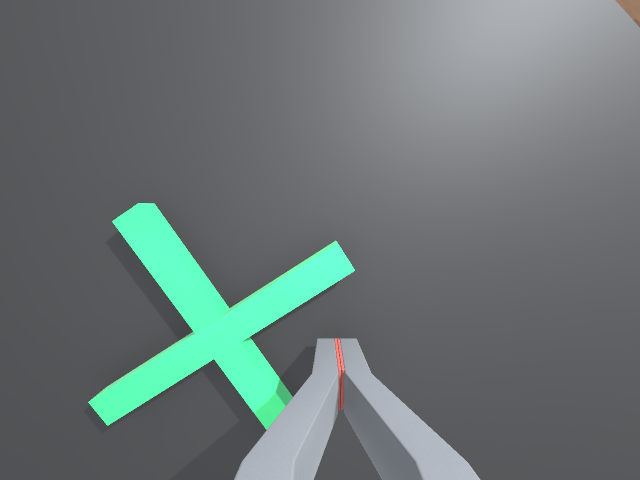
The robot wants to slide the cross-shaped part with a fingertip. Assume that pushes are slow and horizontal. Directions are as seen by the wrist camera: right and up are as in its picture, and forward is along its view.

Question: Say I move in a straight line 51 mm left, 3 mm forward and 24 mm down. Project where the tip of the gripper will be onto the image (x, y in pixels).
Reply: [242, 398]

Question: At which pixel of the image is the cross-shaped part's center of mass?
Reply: [222, 332]

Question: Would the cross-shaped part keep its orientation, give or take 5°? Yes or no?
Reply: No
